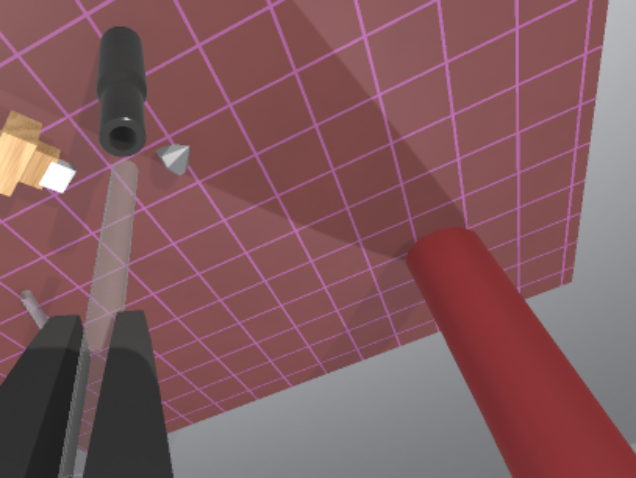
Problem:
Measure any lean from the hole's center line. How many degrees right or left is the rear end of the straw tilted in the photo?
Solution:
5° left.
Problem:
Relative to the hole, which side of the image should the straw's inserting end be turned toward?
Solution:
Left
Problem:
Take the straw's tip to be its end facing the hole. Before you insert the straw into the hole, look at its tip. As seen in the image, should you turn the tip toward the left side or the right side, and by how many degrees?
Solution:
The left side, 5 degrees
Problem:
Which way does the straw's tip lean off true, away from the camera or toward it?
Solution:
Toward
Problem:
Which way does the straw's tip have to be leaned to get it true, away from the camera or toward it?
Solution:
Away
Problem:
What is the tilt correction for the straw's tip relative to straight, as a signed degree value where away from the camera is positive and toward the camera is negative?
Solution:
+2°
